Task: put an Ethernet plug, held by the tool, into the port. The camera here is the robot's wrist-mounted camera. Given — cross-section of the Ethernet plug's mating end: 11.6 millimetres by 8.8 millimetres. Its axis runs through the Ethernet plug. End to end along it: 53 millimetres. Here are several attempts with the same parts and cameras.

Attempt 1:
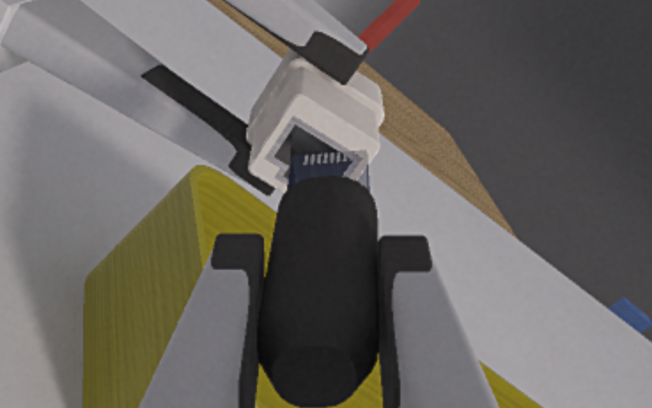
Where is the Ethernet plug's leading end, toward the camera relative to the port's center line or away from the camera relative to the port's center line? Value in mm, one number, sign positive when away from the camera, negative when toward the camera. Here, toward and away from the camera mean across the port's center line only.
-5

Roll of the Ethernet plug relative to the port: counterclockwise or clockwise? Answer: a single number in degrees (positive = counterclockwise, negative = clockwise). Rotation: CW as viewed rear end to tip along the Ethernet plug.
39
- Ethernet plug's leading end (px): [331, 171]
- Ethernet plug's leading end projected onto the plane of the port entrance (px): [331, 129]

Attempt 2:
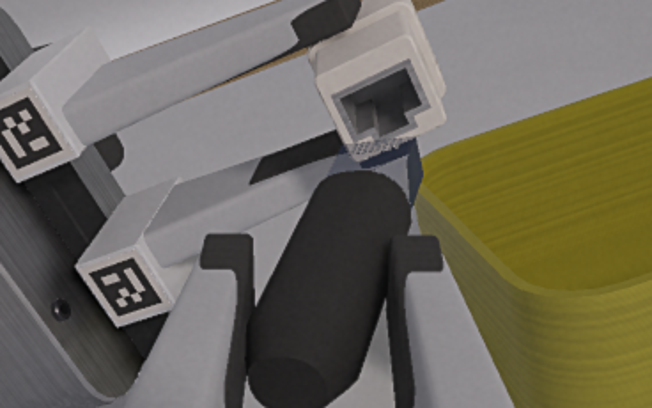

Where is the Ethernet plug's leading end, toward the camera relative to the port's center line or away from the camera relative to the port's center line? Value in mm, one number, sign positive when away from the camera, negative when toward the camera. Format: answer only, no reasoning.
2

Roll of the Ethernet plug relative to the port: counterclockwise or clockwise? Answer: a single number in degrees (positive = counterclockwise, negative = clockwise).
-12
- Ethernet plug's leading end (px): [383, 158]
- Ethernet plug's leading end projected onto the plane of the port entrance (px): [377, 115]

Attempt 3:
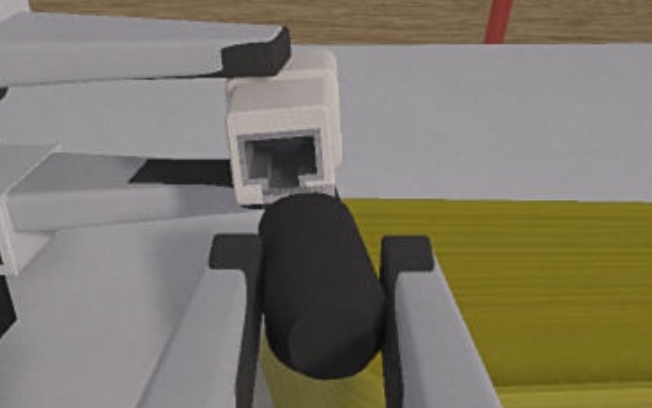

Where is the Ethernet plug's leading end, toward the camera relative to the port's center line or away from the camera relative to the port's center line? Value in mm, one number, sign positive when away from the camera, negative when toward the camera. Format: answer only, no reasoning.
1

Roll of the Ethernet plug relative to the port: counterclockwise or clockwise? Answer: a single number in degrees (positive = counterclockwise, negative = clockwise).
-1
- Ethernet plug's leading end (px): [299, 206]
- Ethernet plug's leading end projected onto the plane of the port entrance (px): [302, 166]

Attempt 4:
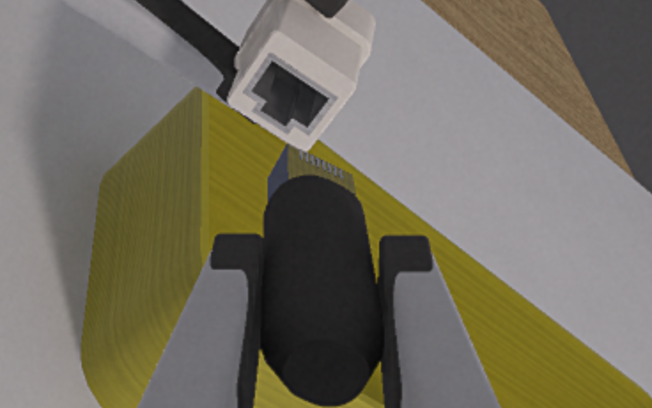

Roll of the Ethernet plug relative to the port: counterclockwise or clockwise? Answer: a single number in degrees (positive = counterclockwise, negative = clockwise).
5
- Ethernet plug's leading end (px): [310, 175]
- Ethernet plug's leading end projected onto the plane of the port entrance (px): [327, 101]

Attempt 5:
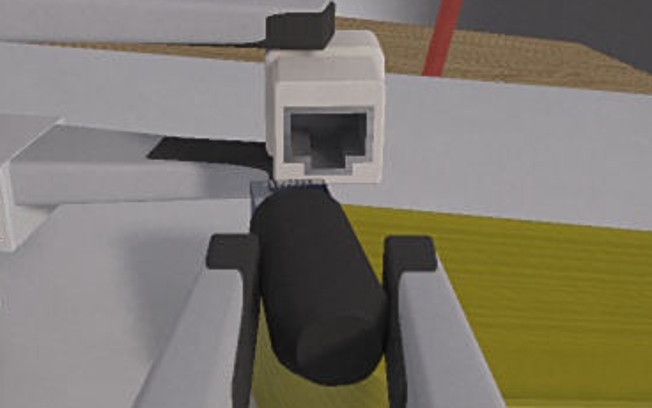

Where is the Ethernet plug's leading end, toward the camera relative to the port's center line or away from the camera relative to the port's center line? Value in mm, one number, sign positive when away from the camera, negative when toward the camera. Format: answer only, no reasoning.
7

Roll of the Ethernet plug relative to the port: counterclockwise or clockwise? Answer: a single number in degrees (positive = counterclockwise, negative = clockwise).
0
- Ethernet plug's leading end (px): [286, 199]
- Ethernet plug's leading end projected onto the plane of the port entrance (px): [286, 182]

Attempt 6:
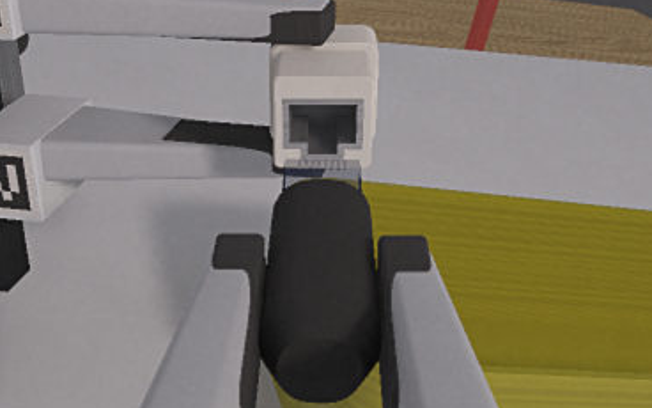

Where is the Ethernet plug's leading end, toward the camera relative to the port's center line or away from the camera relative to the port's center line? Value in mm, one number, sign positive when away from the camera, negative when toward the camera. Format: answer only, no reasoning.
0

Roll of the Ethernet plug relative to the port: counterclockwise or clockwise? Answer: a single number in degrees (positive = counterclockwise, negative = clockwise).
0
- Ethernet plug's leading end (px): [322, 178]
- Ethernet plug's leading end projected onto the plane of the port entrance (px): [322, 124]

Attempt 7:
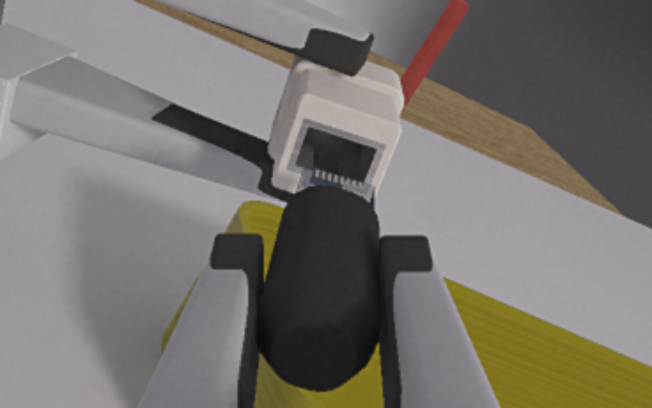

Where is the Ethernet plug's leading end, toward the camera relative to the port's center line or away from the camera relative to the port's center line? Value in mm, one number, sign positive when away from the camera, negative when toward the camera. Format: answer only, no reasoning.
2

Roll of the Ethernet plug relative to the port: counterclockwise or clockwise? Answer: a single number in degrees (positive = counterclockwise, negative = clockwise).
3
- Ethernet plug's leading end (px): [333, 194]
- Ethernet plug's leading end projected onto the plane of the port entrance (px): [333, 168]

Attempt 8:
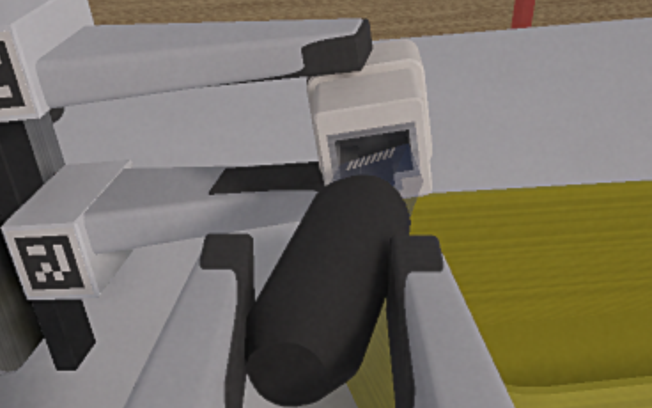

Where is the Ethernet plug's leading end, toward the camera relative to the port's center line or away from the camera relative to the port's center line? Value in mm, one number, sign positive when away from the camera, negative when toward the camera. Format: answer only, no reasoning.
-1

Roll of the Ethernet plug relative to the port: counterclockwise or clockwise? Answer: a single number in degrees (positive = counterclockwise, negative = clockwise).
15
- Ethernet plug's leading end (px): [381, 172]
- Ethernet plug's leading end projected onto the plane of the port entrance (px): [378, 147]
